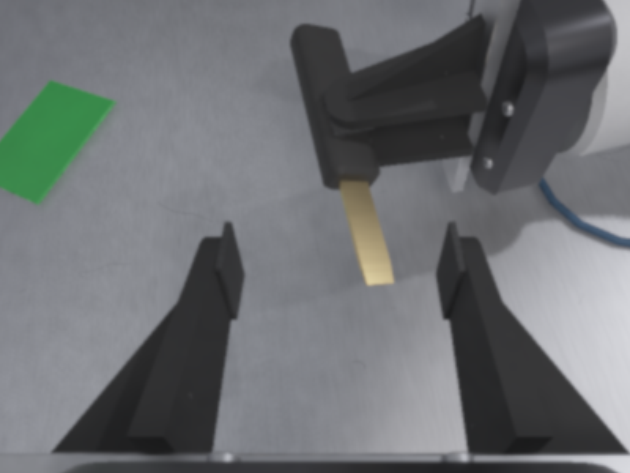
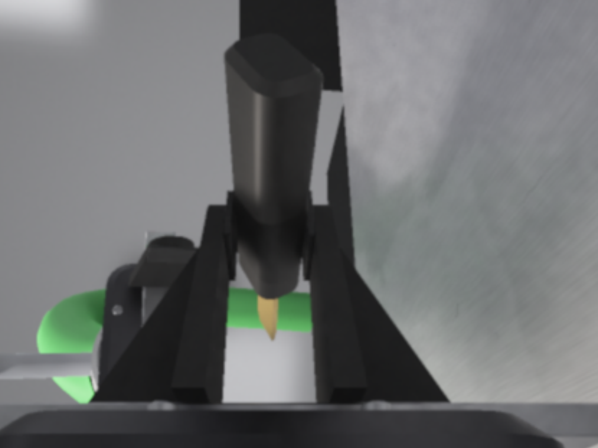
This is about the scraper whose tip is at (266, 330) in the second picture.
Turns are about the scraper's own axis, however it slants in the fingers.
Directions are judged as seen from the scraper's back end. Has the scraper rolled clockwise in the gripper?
No
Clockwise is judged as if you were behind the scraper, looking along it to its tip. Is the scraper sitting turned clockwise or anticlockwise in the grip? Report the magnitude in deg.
28° anticlockwise
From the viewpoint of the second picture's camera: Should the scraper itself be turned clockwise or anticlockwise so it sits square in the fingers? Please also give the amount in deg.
28° clockwise
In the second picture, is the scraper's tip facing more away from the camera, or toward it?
Away
